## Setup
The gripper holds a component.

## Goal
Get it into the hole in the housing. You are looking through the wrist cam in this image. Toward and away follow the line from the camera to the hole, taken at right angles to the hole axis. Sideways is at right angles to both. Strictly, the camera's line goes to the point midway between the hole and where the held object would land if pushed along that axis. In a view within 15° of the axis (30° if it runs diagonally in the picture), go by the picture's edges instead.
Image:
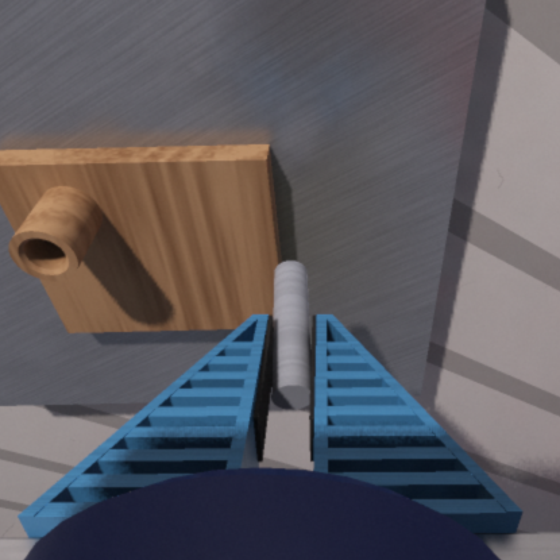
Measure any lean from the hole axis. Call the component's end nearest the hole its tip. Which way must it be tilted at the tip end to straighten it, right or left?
right
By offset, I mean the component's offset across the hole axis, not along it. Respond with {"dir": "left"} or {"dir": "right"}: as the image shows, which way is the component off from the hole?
{"dir": "right"}
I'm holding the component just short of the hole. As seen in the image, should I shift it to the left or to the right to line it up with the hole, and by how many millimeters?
To the left, 54.9 mm
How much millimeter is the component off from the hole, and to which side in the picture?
54.9 mm to the right
